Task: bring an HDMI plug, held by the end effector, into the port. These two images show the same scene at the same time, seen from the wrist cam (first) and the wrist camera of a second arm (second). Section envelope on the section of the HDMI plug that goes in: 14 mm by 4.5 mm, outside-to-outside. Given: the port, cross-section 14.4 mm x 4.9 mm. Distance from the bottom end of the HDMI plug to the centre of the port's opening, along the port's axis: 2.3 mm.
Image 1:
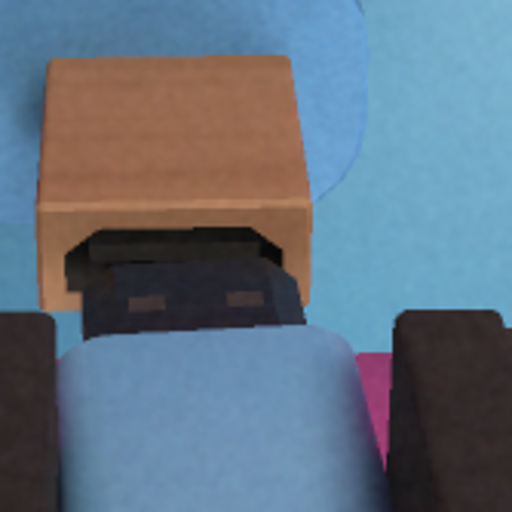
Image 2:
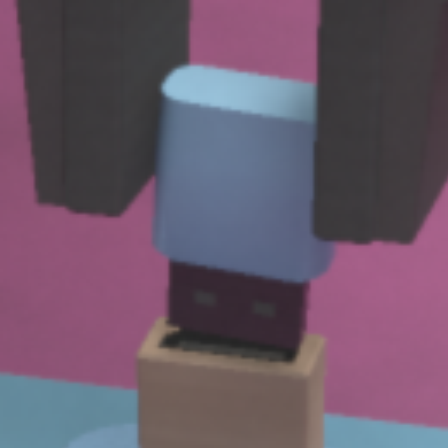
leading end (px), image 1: [188, 287]
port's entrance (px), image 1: [174, 259]
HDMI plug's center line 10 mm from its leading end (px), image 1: [205, 392]
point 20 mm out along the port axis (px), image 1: [181, 475]
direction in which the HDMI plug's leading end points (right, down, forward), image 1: [-0.10, -0.39, 0.92]
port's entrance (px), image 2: [230, 343]
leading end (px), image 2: [237, 328]
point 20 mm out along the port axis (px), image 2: [229, 169]
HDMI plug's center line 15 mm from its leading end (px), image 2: [246, 200]
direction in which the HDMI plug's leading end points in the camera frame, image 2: [0.00, 0.82, 0.57]
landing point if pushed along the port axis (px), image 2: [237, 347]
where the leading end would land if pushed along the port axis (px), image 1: [187, 266]
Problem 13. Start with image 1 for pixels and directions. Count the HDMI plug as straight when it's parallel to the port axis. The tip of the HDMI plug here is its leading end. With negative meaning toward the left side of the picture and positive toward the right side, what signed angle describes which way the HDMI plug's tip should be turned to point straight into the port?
+4°
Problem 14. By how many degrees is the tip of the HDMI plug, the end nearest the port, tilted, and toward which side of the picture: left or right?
4° to the left
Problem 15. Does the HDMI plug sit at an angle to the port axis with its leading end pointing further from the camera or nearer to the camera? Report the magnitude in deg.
1° nearer
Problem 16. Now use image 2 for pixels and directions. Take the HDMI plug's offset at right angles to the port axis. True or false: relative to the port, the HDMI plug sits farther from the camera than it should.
False
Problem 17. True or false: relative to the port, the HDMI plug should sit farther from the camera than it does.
True
